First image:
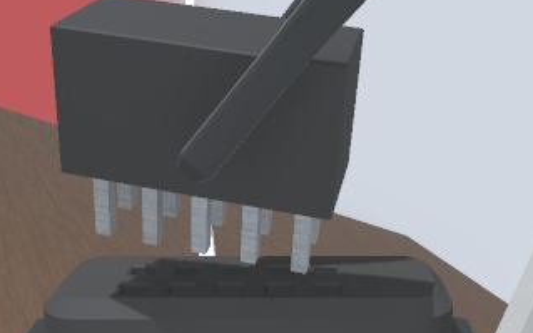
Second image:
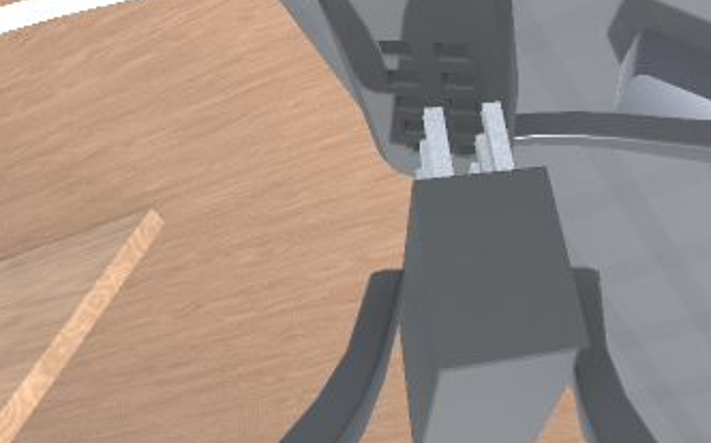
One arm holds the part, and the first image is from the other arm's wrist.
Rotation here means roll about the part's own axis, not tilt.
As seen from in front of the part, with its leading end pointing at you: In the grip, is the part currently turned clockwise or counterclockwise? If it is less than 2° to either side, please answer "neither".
counterclockwise

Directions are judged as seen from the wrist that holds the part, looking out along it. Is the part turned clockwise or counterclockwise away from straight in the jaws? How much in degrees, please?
clockwise, 10°

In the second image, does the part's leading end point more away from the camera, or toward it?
away

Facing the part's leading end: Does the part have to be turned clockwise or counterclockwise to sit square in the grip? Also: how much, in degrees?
clockwise, 10°
